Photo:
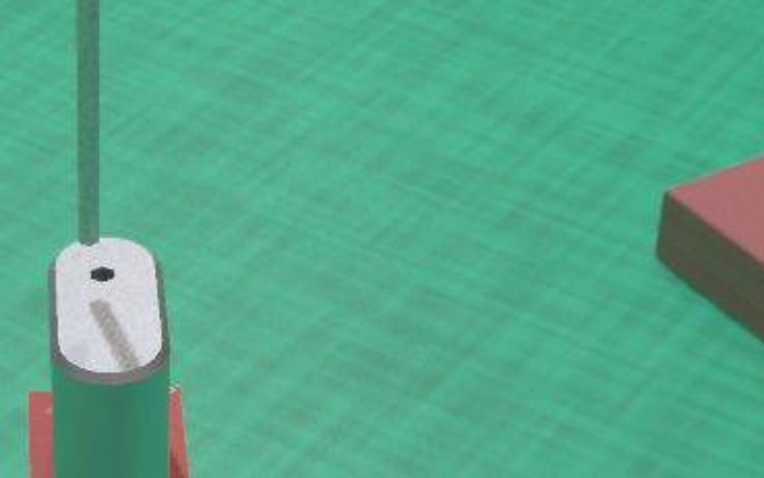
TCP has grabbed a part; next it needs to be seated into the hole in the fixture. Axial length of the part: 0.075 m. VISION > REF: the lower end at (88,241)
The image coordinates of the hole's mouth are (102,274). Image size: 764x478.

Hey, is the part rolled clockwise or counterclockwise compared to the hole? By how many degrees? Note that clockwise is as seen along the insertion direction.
Unclear from this view: probably between 20.0° clockwise and 17.0° counterclockwise. A closer look or another angle would help.

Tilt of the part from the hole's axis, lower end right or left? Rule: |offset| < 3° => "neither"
neither

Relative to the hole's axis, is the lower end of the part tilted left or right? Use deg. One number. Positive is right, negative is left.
-0.5

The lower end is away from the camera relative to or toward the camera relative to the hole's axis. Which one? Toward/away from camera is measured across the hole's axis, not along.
toward

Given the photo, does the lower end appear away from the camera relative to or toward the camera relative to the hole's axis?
toward
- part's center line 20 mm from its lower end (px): (87,119)
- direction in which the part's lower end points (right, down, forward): [-0.02, 0.83, 0.56]
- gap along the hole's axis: 7.9 mm
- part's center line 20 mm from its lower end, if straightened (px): (86,120)
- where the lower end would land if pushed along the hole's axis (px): (89,286)
